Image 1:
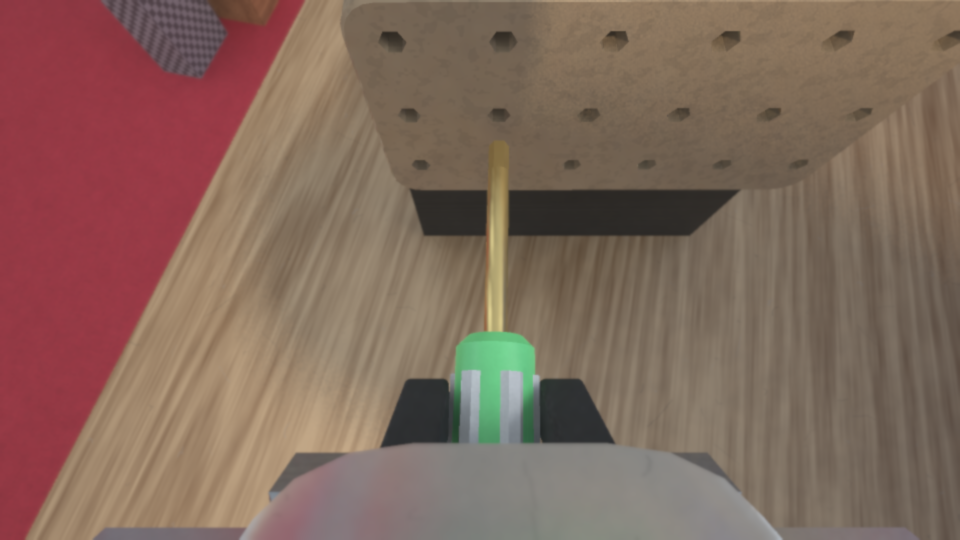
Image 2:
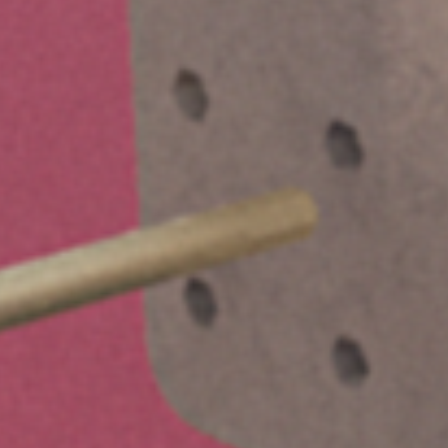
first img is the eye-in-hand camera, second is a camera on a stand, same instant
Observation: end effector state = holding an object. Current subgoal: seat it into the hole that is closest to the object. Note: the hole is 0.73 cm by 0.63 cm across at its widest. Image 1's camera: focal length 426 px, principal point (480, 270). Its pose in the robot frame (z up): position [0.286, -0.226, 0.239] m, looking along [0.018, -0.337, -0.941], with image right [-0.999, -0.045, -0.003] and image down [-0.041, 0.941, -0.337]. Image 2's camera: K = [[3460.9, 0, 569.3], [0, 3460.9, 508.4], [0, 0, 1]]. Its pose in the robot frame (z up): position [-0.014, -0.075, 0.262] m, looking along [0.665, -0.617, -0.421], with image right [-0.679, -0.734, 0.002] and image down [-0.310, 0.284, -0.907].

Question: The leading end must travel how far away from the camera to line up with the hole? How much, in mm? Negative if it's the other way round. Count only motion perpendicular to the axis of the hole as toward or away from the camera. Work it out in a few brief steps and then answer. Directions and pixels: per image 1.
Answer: Image 1: leading end at (498, 145), hole at (499, 115)
Image 2: leading end at (303, 211), hole at (343, 148)
Let g be the gap along the axis, d the offset away from image 1's camera, and s the offset to the right in image 1
s ≈ -0.2 mm
In image 1 it looks 8.8 mm out along the axis: 0.77 g + 0.64 d = 8.8
In image 2 it looks 5.5 mm across the axis (down is positive): 0.93 d + 0.37 s = 5.5
Solving: g = 6.4 mm, d = 6.0 mm
Answer: -6.0
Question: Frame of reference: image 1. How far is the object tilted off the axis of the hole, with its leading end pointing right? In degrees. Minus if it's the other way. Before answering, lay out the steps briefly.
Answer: Leading end at (498, 145)
50 mm back along its center line: (496, 296)
If it were straight, that would be at (501, 296)
The difference has a component of 5.4 px left
At about 3.61 px/mm, that's 5.4 / 3.61 = 1.5 mm
Its back end leans asin(1.5 / 50) = 2° that way, so its leading end points right
Answer: 2
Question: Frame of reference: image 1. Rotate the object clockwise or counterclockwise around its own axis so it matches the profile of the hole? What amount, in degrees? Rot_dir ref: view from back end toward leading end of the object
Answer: 0 deg
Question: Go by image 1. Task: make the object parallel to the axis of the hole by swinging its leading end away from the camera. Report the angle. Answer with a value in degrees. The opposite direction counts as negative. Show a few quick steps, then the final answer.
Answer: If it were straight, the object would be seen about 54° from end-on
It's seen about 54° from end-on
Its back end leans 54 - 54 = 0°
Answer: 0
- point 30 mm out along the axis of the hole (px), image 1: (500, 201)
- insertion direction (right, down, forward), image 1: [0.00, -0.94, 0.34]
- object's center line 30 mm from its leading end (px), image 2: (93, 274)
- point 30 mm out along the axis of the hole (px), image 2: (141, 211)
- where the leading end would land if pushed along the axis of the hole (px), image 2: (345, 197)
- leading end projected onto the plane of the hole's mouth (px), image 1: (498, 128)
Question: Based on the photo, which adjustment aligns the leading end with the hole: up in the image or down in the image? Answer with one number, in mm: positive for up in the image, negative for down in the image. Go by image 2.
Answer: 5.5
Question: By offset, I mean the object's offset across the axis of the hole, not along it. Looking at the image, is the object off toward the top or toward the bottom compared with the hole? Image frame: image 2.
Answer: It's off toward the bottom of the image.
